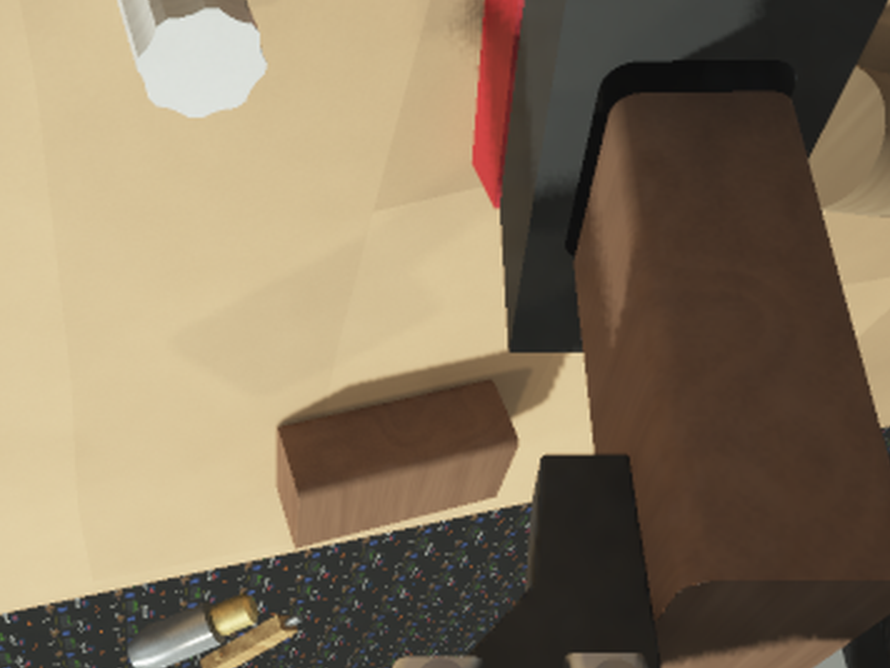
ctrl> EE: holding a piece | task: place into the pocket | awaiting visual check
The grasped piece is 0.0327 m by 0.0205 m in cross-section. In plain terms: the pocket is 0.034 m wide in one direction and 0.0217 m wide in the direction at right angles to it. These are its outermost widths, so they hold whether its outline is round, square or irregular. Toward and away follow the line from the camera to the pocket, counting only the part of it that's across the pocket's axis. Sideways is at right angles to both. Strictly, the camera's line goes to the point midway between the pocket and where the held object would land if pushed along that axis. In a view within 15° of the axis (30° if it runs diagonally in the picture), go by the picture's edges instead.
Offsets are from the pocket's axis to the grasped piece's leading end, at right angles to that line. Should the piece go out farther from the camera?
No
